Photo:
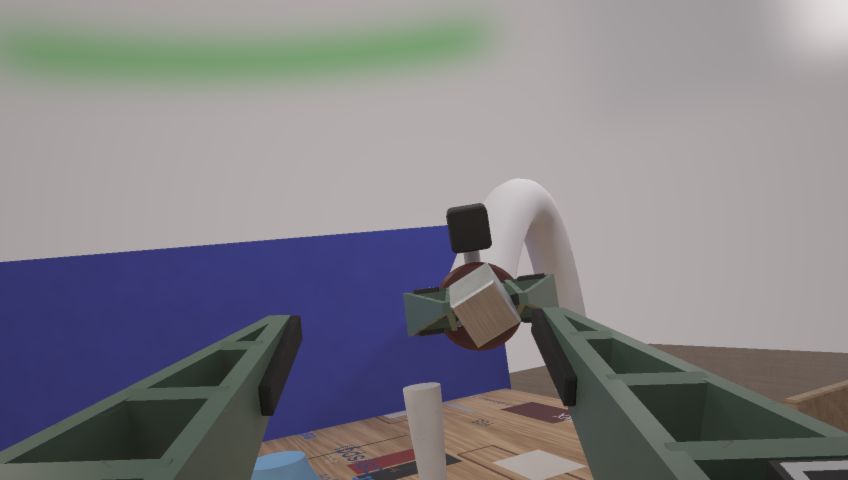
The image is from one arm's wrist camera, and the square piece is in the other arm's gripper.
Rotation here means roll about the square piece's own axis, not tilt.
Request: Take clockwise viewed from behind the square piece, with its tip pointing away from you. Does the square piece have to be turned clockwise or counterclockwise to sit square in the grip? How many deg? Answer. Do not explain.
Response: Counterclockwise, 26°
